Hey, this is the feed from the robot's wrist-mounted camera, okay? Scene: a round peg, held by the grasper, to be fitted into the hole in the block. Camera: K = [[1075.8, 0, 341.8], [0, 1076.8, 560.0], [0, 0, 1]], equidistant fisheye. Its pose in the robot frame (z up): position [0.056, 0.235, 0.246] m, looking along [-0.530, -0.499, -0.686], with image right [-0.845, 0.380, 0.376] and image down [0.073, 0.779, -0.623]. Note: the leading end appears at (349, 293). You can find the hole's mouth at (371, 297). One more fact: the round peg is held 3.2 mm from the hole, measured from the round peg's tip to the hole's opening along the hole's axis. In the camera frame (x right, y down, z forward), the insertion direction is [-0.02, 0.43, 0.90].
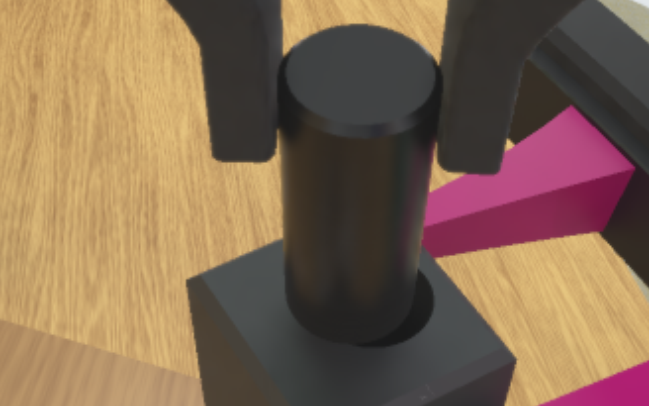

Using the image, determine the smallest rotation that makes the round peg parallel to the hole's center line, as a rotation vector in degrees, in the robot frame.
[5, -2, -2]
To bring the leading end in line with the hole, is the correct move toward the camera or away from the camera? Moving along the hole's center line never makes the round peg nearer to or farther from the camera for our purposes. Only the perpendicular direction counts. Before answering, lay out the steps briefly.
Leading end at (349, 293), hole at (371, 297)
Gap along the axis ≈ 3.2 mm
Pushed straight in, it lands at (348, 308)
Its miss has a component of 12.3 px toward the camera
Scale that way ≈ 5.56 px/mm
Offset = 12.3 / 5.56 = 2.2 mm
Answer: Away
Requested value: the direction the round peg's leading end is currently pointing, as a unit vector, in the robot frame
[-0.45, -0.21, -0.86]
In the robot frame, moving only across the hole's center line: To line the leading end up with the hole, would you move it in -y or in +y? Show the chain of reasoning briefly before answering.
Move right ≈ 3.0 mm, along [-0.84, 0.43, 0.34]
Move away from the camera ≈ 2.2 mm, along [-0.34, -0.90, 0.29]
y: 3.0 × 0.43 + 2.2 × -0.9 = -0.7 mm
Answer: -y
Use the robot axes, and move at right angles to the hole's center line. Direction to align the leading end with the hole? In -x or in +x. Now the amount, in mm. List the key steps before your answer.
Move right ≈ 3.0 mm, along [-0.84, 0.43, 0.34]
Move away from the camera ≈ 2.2 mm, along [-0.34, -0.90, 0.29]
x: 3.0 × -0.84 + 2.2 × -0.34 = -3.3 mm
Answer: -x, 3.3 mm
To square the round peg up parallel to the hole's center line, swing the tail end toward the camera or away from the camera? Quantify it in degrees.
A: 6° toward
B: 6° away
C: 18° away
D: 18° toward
B
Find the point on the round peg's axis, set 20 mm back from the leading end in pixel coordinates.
(354, 201)
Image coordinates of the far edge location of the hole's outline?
(373, 250)
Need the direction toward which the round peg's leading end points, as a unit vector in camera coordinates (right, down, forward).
[-0.02, 0.34, 0.94]
